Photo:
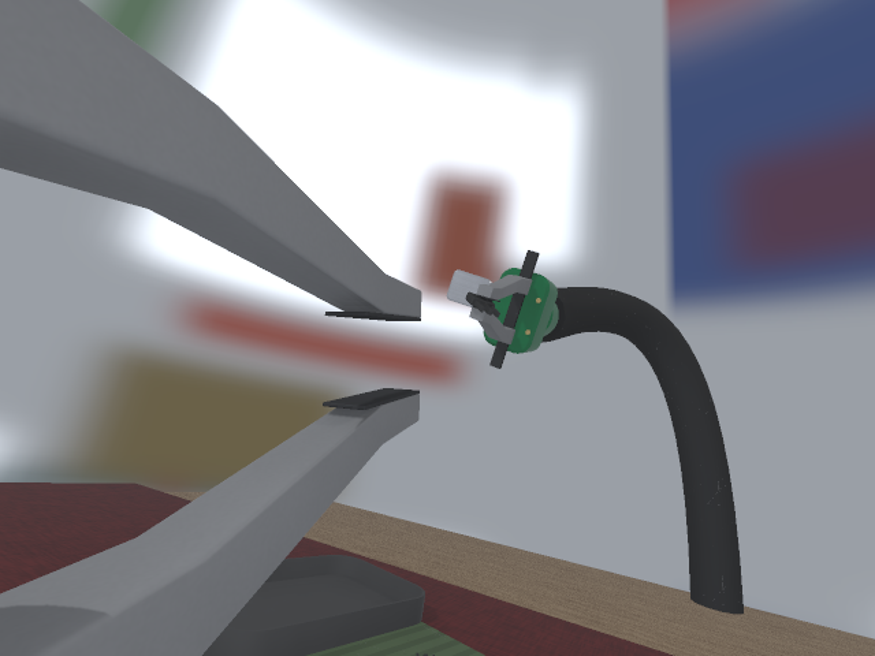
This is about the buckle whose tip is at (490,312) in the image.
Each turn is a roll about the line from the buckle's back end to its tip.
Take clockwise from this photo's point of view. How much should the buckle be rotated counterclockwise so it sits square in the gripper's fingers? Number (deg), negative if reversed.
2

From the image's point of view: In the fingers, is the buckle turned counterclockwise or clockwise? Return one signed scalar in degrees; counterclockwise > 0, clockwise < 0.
-2
